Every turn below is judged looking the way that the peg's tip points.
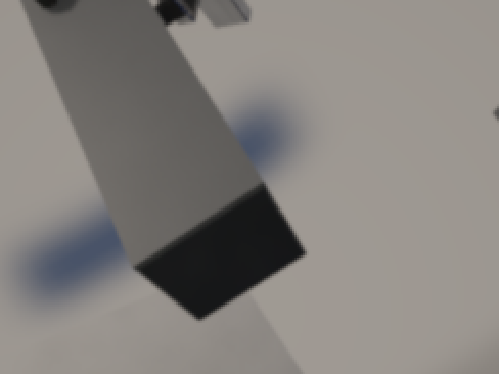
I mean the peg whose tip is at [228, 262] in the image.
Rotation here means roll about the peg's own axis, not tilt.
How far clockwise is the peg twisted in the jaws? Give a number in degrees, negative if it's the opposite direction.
-10

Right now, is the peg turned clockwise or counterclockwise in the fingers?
Counterclockwise
